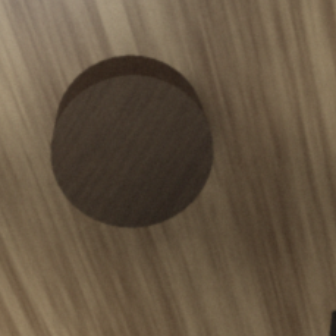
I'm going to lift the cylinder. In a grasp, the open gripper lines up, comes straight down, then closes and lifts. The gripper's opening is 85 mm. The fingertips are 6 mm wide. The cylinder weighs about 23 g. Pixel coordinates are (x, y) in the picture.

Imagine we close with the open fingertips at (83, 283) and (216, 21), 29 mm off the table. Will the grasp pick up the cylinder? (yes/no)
no
